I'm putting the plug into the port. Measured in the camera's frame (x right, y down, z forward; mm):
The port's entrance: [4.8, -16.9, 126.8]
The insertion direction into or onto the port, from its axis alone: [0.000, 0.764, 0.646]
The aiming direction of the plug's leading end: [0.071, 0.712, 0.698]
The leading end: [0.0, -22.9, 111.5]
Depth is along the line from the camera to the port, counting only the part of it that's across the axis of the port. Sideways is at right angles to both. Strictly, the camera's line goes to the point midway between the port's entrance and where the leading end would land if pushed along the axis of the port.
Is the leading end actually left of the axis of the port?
yes
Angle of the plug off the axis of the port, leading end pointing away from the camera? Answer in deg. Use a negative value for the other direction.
4
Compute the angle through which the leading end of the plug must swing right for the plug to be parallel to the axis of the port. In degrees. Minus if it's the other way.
-4
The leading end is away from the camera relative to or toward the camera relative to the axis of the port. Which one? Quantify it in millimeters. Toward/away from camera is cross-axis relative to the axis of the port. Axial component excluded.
toward, 7.9 mm
